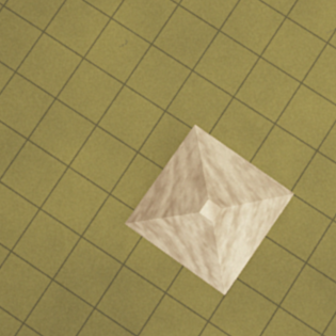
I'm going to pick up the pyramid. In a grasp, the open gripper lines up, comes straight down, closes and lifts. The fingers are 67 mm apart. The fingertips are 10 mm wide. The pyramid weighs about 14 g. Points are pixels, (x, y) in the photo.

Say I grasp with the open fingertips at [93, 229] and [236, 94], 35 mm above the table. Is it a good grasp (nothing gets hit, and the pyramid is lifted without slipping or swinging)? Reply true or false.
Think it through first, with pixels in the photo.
Way in: clear.
Between the pads: nothing. They close 24 mm short of it.
Answer: false
